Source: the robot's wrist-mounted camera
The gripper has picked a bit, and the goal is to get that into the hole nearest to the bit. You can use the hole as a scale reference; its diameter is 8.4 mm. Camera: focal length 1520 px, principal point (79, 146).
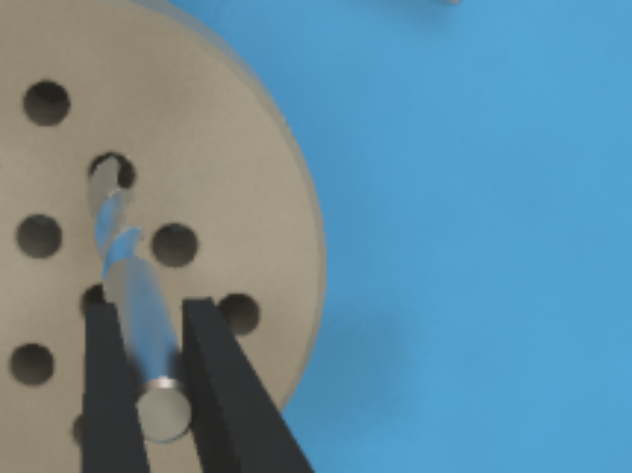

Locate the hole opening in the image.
(111, 176)
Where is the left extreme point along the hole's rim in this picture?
(87, 176)
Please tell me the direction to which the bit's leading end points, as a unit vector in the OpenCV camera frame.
[-0.05, -0.25, 0.97]
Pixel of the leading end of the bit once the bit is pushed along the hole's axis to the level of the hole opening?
(107, 168)
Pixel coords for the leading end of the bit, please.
(106, 178)
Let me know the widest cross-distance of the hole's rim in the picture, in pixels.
47 px
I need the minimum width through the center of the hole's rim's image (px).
45 px
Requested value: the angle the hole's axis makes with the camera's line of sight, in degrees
13.4 deg
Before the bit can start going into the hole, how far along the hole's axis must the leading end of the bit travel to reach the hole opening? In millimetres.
Can't tell exactly from nearly end-on: probably 1 to 29 mm. A look from the side would settle it.
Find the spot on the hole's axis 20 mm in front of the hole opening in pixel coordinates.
(109, 203)
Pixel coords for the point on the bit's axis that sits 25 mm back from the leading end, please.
(116, 221)
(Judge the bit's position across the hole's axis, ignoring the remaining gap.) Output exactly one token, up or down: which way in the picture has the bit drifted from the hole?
up
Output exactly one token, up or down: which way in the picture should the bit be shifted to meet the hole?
down
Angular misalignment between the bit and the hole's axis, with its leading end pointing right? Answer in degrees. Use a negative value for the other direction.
-4.9
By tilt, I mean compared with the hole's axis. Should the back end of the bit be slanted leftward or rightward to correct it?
It should be slanted leftward.
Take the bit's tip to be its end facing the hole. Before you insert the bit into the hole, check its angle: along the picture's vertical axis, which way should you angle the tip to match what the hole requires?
Down
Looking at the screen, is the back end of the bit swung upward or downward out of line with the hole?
downward
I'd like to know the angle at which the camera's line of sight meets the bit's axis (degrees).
16.2 deg
